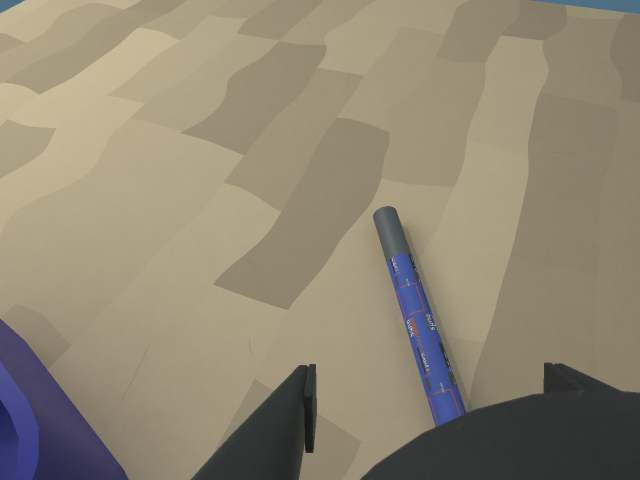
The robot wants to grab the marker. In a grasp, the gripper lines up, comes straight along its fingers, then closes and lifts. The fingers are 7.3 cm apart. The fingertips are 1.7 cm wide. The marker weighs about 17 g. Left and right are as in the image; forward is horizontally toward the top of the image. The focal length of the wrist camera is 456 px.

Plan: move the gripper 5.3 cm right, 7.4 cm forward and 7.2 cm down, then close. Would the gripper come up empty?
Yes.

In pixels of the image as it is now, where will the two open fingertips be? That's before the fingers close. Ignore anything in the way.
[419, 308] and [553, 306]

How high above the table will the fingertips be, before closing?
1.3 cm
